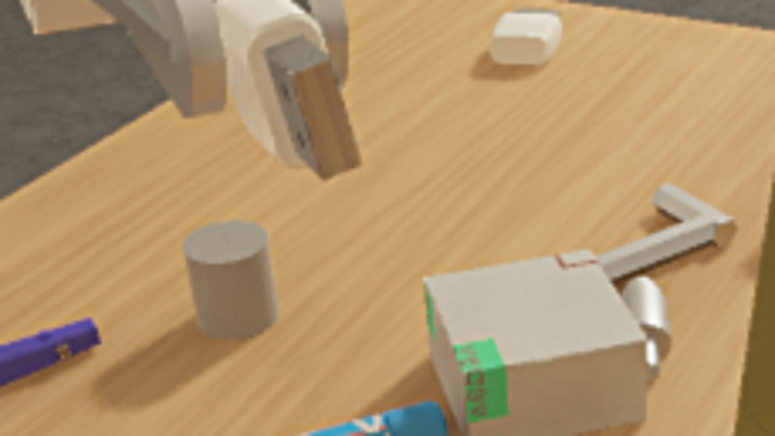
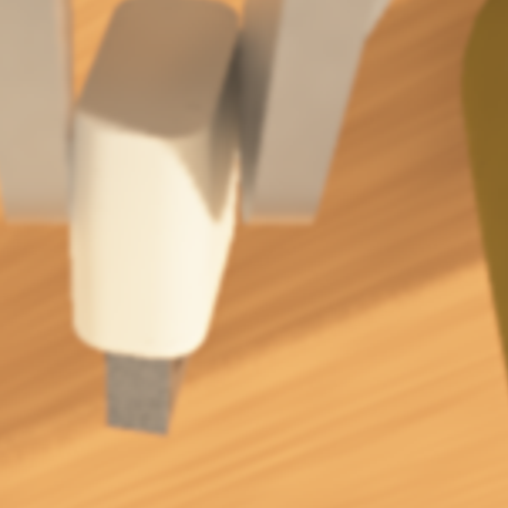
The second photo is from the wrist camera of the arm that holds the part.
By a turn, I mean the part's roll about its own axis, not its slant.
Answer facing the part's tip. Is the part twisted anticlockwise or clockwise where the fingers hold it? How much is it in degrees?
anticlockwise, 12°
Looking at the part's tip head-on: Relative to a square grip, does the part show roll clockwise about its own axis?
no
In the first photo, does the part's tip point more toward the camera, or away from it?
toward
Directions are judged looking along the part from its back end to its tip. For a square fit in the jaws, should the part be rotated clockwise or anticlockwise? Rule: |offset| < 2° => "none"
anticlockwise
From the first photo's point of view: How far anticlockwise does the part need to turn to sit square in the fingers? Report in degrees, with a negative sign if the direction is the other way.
-12
